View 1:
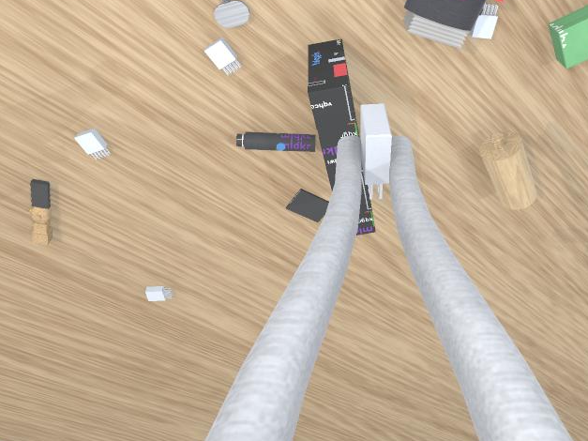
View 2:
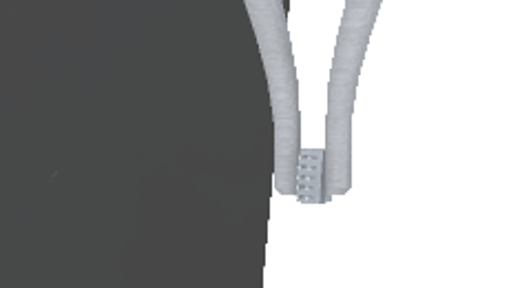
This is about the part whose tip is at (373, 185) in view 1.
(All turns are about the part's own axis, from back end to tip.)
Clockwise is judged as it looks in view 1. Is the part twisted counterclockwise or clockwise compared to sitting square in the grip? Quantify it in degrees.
Counterclockwise, 5°
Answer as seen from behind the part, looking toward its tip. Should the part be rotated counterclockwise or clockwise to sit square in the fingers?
Clockwise
